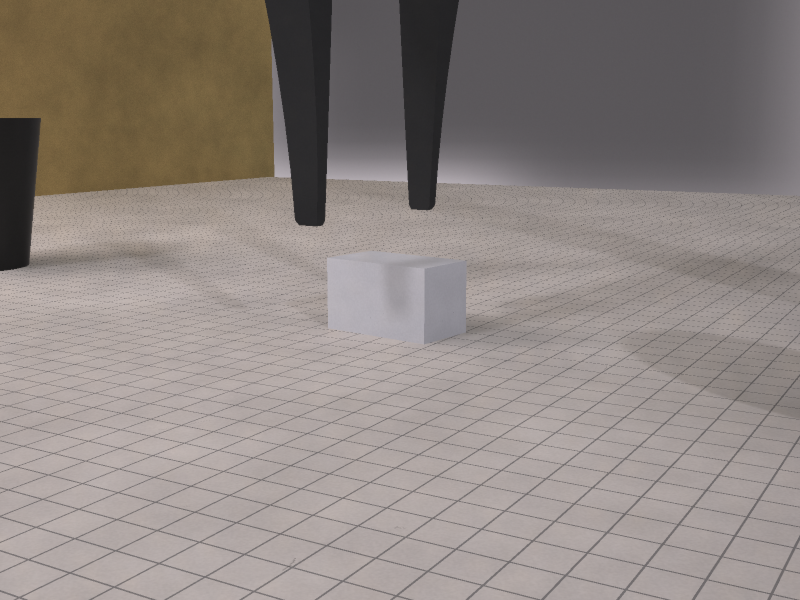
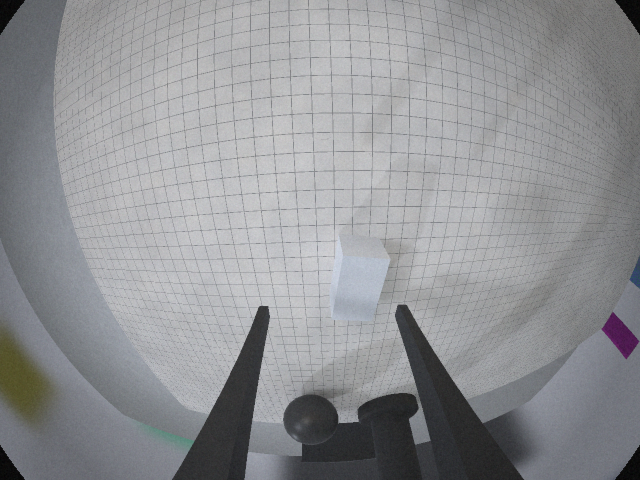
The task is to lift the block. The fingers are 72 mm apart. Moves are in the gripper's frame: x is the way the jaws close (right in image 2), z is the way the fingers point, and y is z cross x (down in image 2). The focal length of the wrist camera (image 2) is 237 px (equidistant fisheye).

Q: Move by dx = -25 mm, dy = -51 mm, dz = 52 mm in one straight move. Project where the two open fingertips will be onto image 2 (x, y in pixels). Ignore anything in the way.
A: (240, 196) and (349, 196)

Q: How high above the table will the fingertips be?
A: -4 mm

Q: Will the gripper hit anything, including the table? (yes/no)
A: yes
